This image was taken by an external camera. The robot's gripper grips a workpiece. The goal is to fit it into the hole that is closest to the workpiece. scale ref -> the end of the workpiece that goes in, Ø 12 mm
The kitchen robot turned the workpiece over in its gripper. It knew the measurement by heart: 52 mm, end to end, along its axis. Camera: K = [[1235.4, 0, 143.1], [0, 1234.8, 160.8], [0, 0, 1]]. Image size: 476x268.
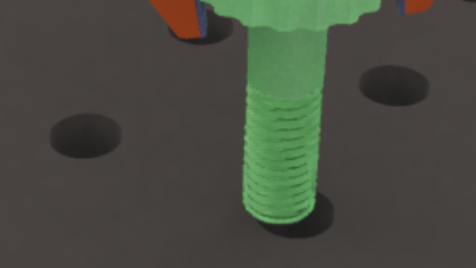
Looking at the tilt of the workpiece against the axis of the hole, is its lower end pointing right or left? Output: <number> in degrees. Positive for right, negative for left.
0
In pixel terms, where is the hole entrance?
[294, 211]
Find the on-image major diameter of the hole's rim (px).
82
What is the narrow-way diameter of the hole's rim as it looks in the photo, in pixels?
53
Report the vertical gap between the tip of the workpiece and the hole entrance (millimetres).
2
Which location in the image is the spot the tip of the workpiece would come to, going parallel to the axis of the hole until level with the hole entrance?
[277, 211]
